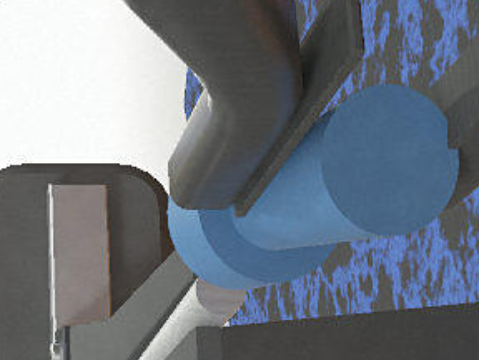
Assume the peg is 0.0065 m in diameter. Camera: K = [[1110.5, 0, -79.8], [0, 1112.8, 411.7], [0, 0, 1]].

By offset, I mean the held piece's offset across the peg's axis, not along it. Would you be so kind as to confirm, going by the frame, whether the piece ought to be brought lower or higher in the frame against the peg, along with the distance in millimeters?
Lower, 3 mm

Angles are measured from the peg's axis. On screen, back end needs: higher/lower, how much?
Higher, 13°

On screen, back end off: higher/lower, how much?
Lower, 13°

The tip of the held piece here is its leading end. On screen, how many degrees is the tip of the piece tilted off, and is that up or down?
13°, up

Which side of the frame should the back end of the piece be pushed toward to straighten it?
Left

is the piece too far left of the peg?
yes

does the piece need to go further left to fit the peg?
no
